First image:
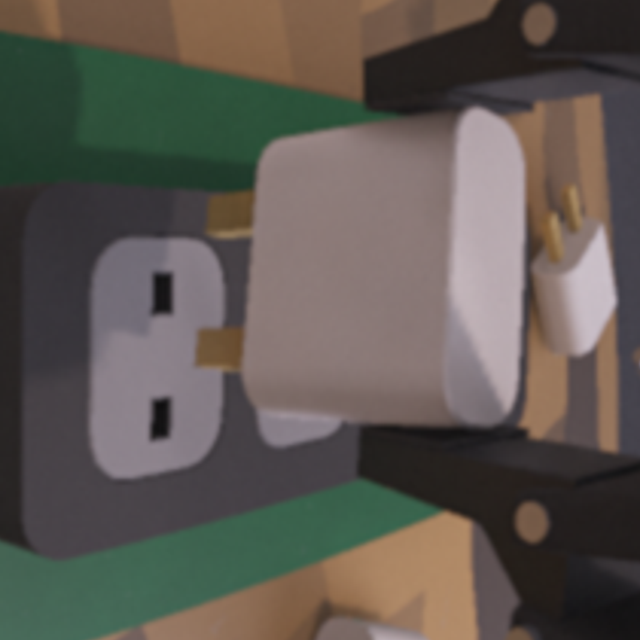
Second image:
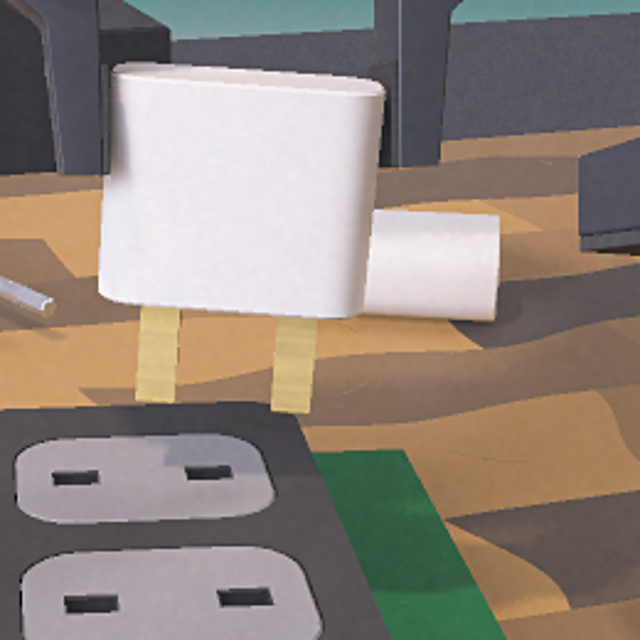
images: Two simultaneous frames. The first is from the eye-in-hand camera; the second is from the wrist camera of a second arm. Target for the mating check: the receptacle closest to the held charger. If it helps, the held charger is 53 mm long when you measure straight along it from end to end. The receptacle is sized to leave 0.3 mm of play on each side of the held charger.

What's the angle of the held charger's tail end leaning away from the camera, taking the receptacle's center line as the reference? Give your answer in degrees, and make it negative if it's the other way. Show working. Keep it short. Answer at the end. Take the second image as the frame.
Leading end at [222, 405]
50 mm back along its center line: [245, 98]
If it were straight, that would be at [227, 102]
The difference has a component of 5.8 px further from the camera
At about 1.46 px/mm, that's 5.8 / 1.46 = 4.0 mm
Its tail end leans asin(4.0 / 50) = 5° that way, so its leading end points nearer to the camera
So: 5

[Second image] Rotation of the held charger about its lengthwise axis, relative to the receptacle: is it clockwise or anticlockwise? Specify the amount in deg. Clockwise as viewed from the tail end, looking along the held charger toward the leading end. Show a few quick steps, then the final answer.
Across its leading end, its midline runs from [136, 398] to [308, 412]
Matched to the receptacle, that would run from [136, 402] to [307, 408]
So it's rolled about 10° clockwise
So: 10° clockwise

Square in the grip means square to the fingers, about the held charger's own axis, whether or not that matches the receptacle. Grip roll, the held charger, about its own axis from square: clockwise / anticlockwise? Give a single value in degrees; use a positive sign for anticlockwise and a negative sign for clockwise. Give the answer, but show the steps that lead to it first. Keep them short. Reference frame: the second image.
Across its leading end, its midline runs from [136, 398] to [308, 412]
Square in the fingers, that would run from [136, 402] to [307, 408]
So it's rolled about 10° clockwise
So: -10

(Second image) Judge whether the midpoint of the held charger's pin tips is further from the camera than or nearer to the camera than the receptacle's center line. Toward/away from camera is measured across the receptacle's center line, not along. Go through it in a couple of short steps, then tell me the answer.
The second image: leading end at [222, 405], receptacle at [142, 475]
The first image: leading end at [208, 282], receptacle at [161, 356]
Let g be the gap along the axis, d the offset away from the second image's camera, and s the offset to the right in the second image
s ≈ 13.0 mm
In the second image it looks 11.4 mm out along the axis: 0.91 g + 0.41 d - 0.01 s = 11.4
In the first image it looks 6.3 mm out along the axis: 0.72 g - 0.69 d - 0.02 s = 6.3
Solving: g = 11.5 mm, d = 2.5 mm
So: further

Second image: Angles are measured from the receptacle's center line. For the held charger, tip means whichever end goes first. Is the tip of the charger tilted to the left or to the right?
The tip is tilted to the left.

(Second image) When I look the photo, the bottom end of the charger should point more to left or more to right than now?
right
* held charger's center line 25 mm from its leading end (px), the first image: [325, 276]
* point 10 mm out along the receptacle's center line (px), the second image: [142, 419]
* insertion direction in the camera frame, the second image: [0.00, 0.92, 0.39]
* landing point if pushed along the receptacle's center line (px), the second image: [221, 469]
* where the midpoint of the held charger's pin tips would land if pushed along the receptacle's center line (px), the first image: [158, 280]

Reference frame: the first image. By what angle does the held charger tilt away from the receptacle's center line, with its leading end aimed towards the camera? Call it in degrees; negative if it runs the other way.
-5

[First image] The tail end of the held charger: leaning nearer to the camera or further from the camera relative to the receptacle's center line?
nearer
